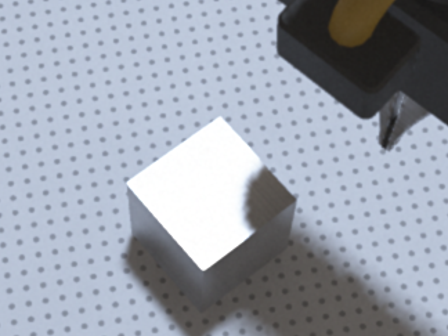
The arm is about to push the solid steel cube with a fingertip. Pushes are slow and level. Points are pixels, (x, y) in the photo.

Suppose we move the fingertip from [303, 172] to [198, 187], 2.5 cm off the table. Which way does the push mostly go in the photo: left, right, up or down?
left

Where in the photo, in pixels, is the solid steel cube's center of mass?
[210, 217]

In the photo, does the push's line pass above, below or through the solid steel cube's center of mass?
Above it

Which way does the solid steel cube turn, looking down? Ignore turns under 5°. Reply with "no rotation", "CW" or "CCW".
CCW
